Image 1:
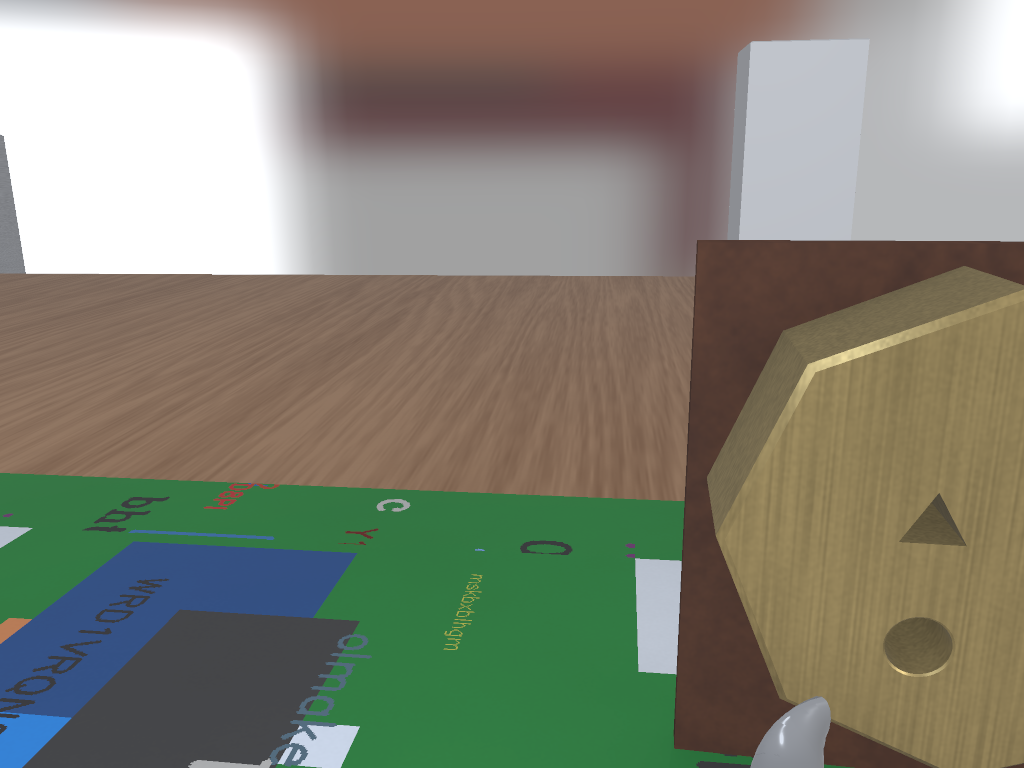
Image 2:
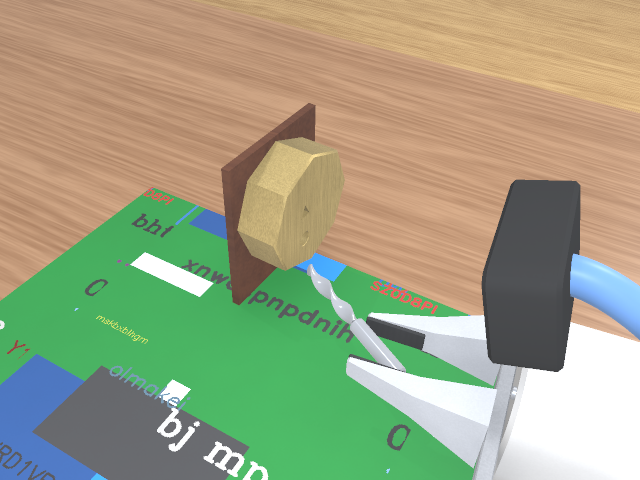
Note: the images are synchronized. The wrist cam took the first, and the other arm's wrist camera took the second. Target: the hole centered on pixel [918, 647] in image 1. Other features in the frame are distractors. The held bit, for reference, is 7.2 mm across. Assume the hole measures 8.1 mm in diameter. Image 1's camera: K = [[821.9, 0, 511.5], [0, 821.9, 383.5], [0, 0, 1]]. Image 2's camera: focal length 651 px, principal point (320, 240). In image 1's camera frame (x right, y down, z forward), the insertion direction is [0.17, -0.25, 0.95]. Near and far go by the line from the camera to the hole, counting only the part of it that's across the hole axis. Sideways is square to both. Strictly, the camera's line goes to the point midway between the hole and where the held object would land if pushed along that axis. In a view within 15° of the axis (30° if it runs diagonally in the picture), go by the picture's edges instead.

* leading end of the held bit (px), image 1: (815, 722)
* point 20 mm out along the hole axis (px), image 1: (977, 755)
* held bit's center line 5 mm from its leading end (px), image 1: (801, 745)
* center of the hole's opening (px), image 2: (304, 238)
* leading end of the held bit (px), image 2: (309, 269)
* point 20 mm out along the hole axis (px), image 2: (339, 253)
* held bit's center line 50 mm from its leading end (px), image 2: (368, 338)
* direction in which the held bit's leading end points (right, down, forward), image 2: [-0.52, -0.57, 0.64]
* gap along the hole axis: 12.3 mm
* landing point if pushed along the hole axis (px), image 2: (288, 260)
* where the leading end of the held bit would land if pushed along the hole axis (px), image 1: (798, 661)
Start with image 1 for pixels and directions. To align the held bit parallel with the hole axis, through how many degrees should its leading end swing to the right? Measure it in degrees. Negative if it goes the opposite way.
-24
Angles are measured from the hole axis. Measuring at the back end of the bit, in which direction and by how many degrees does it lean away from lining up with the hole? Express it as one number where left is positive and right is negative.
+24°
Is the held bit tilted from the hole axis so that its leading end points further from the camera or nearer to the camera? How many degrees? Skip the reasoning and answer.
further, 12°
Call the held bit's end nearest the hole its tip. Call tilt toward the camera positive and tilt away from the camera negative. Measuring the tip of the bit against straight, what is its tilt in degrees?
-12°
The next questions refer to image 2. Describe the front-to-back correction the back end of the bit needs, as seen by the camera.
Leaning away from the camera
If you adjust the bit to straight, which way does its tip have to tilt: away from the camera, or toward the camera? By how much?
Toward the camera, 19 degrees
